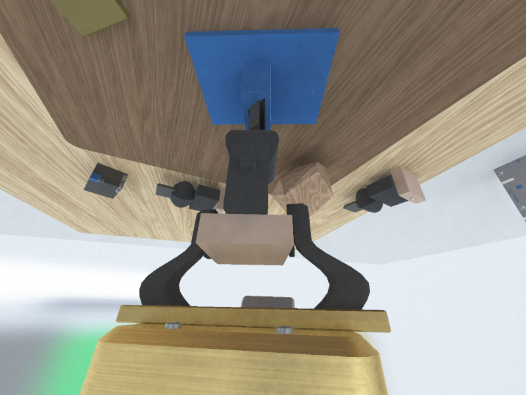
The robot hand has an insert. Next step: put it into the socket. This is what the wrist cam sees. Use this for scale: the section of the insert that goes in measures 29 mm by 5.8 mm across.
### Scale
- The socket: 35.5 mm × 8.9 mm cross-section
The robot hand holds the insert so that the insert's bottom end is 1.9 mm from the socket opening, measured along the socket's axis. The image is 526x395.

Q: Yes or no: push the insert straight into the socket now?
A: No. Roll the insert 2° counterclockwise, as seen from its back end. Shift the insert 2 mm right and 6 mm to the far side. Then push it straight in.
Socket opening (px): [257, 123]
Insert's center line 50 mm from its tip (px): [251, 182]
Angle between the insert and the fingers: 0°
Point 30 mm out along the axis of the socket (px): [255, 158]
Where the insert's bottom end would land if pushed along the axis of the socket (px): [255, 116]
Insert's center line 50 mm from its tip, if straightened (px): [251, 183]
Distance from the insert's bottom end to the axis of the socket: 6 mm
